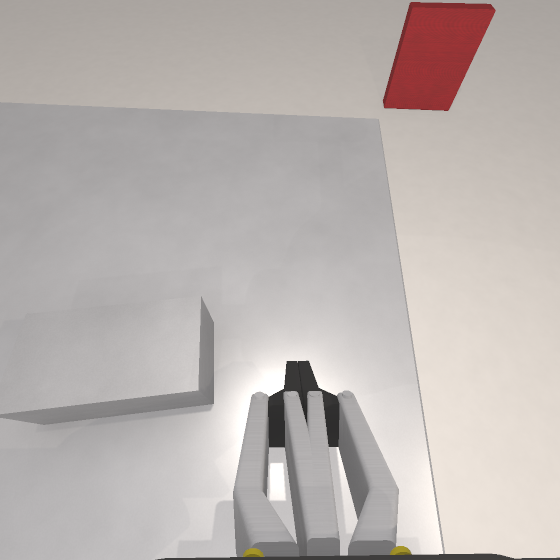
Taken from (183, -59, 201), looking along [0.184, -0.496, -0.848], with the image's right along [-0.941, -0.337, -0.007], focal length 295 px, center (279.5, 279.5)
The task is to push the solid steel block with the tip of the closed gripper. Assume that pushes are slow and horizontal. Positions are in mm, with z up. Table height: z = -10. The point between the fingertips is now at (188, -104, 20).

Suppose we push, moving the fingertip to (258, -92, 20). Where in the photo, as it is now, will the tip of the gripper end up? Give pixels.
(186, 357)

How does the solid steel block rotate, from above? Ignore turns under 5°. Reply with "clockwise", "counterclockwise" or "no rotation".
no rotation

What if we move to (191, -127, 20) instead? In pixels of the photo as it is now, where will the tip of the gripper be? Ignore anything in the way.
(304, 341)

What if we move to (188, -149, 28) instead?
(319, 308)

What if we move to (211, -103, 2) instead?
(263, 374)

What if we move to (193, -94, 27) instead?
(285, 388)

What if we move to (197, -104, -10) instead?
(284, 384)
